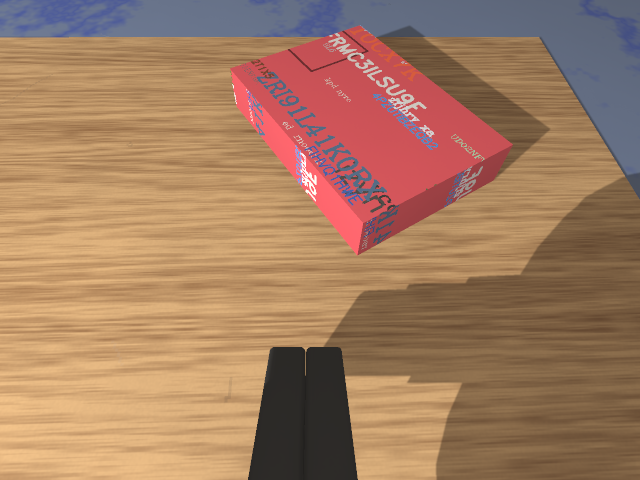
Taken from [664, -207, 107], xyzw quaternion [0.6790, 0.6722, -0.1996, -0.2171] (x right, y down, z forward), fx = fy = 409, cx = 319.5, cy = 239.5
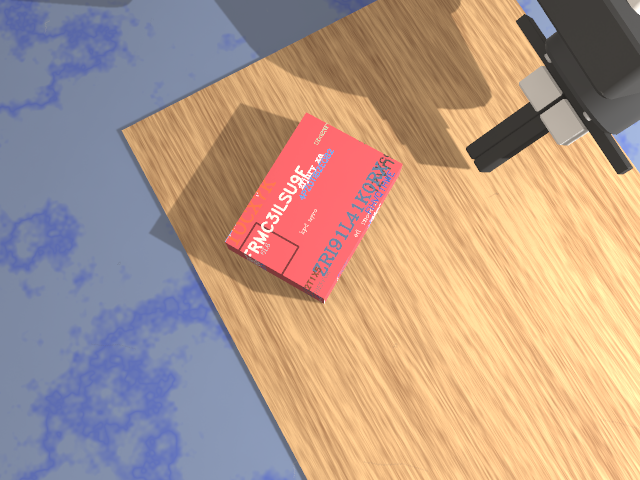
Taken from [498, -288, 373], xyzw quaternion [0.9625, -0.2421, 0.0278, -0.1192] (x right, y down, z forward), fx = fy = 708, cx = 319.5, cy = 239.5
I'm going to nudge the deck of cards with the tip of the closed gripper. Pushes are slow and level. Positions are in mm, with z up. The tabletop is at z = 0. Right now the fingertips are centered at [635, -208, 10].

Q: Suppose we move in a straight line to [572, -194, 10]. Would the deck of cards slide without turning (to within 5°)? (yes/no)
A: no

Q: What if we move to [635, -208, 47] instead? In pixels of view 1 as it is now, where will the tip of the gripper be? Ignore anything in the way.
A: [304, 301]
